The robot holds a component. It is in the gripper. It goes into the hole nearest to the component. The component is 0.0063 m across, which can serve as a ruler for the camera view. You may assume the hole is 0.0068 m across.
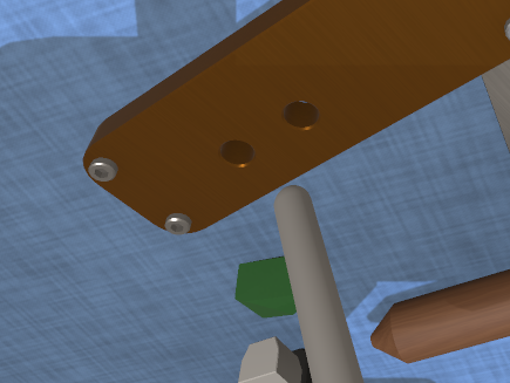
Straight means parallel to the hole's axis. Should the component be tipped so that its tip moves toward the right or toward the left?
Its tip should move toward the right.
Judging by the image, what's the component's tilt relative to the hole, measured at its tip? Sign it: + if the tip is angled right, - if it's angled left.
-18°
